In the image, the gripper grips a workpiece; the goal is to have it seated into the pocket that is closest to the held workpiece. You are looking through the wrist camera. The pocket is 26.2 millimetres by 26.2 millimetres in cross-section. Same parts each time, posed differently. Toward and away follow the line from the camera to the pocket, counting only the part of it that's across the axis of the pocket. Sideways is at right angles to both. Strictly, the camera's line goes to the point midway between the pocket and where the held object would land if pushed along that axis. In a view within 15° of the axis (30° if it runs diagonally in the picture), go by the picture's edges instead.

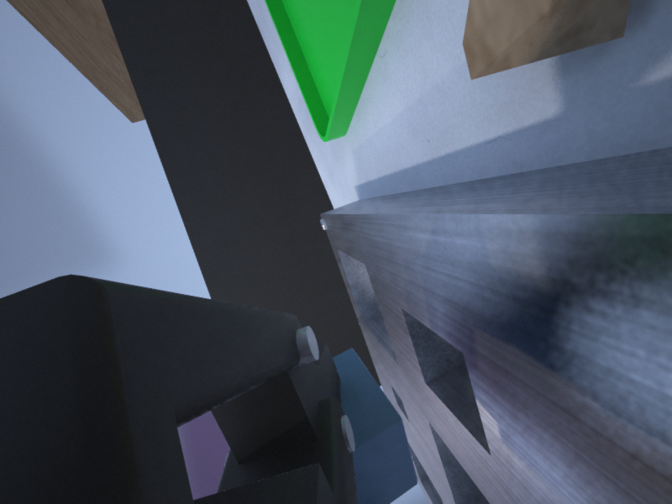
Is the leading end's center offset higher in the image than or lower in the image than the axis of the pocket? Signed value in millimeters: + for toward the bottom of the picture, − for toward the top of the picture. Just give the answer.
1.7
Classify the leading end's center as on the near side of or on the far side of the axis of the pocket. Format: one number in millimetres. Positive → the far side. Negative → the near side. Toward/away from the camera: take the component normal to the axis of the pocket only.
1.2
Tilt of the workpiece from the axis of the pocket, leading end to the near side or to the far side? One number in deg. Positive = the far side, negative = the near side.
4
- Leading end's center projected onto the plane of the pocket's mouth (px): (442,378)
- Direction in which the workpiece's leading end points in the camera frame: [0.89, -0.38, 0.25]

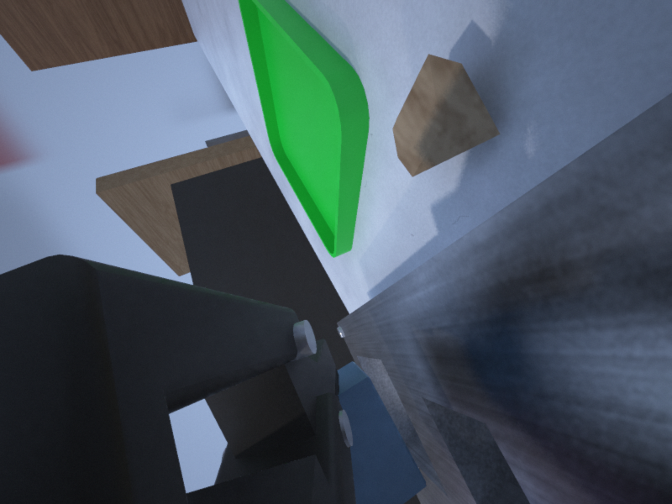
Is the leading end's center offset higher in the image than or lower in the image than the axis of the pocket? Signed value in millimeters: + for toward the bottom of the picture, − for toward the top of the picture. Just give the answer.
-18.6
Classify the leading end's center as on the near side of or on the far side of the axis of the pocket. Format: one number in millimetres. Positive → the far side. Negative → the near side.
1.1
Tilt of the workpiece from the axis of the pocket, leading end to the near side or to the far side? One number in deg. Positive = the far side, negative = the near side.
-5
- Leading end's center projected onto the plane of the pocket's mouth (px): (422,386)
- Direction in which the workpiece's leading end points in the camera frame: [0.87, -0.45, 0.19]
